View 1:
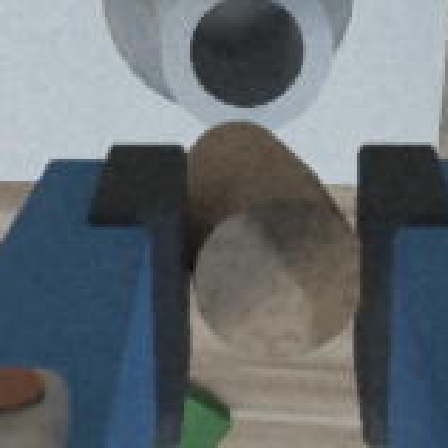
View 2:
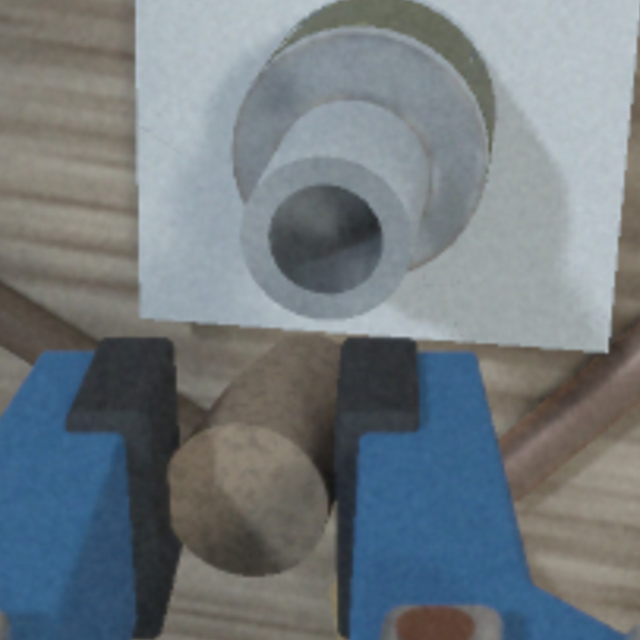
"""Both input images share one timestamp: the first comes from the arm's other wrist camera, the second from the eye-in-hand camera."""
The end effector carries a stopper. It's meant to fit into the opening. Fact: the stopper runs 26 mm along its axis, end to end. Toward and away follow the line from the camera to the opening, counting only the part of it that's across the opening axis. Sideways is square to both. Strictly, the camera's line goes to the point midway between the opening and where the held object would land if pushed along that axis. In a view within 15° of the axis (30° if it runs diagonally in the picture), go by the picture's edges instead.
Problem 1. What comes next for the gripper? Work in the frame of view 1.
Swing the stopper's tail end 4 degrees to the left, pivoting on its tip. Move the stopper 4.3 mm to the right and 0.6 mm toward the top of the picture. Then push it straight in.
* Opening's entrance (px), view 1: (247, 51)
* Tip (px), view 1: (236, 171)
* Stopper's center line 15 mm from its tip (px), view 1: (260, 230)
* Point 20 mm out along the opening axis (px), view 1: (261, 96)
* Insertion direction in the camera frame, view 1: [-0.09, -0.37, 0.92]
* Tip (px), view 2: (310, 381)
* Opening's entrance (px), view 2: (325, 240)
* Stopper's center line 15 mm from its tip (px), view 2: (274, 447)
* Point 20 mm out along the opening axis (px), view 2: (301, 300)
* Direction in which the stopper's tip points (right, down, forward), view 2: [0.16, -0.34, 0.93]
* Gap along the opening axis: 43.0 mm
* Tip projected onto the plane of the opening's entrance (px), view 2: (361, 236)
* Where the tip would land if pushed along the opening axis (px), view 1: (211, 57)
